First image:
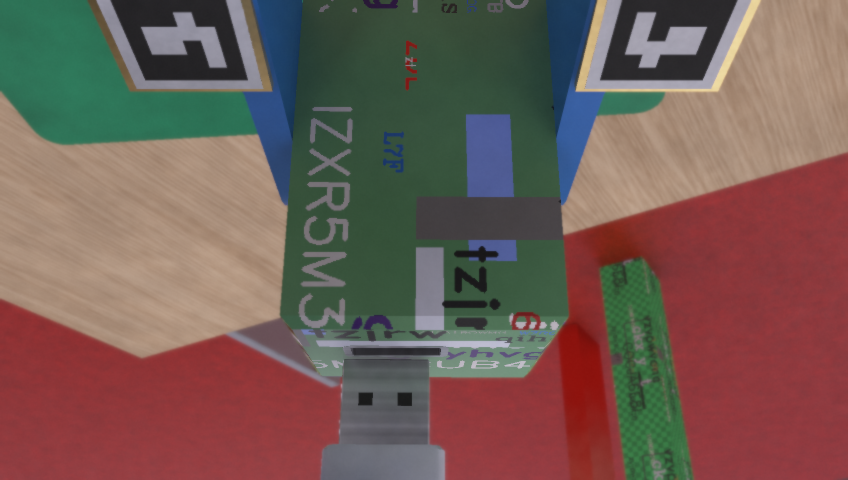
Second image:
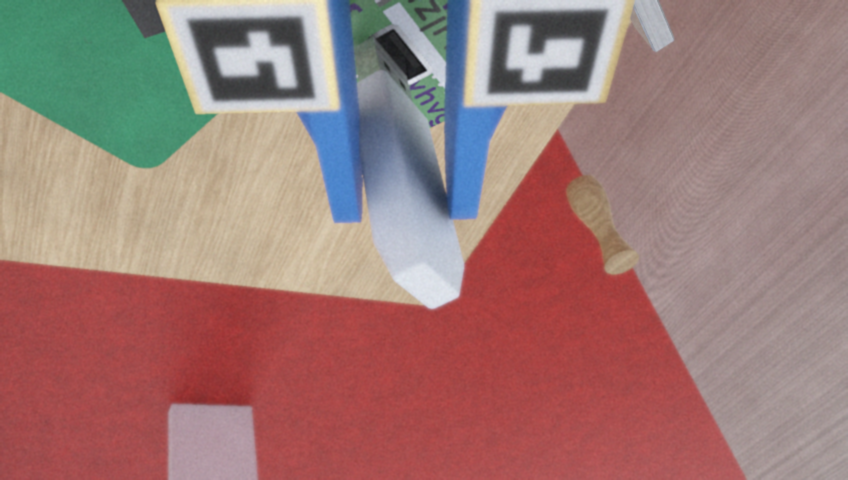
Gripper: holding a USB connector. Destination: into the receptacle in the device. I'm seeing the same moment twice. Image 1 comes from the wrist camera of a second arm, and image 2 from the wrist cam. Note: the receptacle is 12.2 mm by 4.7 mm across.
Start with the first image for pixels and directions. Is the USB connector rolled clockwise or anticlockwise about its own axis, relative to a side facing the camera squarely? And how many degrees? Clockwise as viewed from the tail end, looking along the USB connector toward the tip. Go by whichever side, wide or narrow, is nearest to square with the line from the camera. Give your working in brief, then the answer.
Across its tip, its midline runs from [344, 363] to [429, 363]
Square to the camera, that would run from [344, 362] to [429, 364]
So it's rolled about 2° anticlockwise
Answer: 2° anticlockwise

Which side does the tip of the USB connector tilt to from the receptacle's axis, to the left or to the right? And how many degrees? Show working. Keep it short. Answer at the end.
Tip at [386, 363]
10 mm back along its center line: [384, 434]
If it were straight, that would be at [385, 436]
The difference has a component of 0.5 px to the left
At about 7.38 px/mm, that's 0.5 / 7.38 = 0.1 mm
Its tail end leans asin(0.1 / 10) = 1° that way, so its tip points to the right
Answer: 1° right

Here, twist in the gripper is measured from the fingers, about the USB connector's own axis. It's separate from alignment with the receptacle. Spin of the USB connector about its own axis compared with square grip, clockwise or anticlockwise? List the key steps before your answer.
Across its tip, its midline runs from [344, 363] to [429, 363]
Square in the fingers, that would run from [348, 356] to [422, 370]
So it's rolled about 31° anticlockwise
Answer: Anticlockwise

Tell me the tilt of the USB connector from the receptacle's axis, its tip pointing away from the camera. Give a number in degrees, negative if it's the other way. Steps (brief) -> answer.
Tip at [386, 363]
10 mm back along its center line: [384, 434]
If it were straight, that would be at [385, 436]
The difference has a component of 0.9 px nearer to the camera
At about 0.86 px/mm, that's 0.9 / 0.86 = 1.0 mm
Its tail end leans asin(1.0 / 10) = 6° that way, so its tip points further from the camera
Answer: 6

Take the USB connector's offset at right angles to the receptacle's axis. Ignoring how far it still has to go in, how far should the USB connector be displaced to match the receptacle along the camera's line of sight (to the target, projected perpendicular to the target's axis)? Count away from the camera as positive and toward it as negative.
-3.7 mm

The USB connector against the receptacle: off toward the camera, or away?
away

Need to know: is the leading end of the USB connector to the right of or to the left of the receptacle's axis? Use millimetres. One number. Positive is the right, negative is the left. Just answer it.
-1.3

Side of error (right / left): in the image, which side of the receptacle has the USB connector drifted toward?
Left
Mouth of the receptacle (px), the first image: [396, 351]
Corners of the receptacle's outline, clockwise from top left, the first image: [349, 347], [441, 347], [440, 355], [352, 355]
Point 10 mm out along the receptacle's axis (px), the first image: [395, 426]
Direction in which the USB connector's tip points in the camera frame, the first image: [0.00, -0.89, 0.46]
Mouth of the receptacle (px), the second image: [400, 55]
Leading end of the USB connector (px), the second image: [380, 62]
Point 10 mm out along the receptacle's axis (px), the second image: [404, 92]
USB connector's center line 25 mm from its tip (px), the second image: [399, 155]
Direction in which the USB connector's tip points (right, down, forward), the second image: [-0.17, -0.77, 0.62]
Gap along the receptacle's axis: 0.9 mm
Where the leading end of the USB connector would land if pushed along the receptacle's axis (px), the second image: [380, 59]
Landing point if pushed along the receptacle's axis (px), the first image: [386, 357]
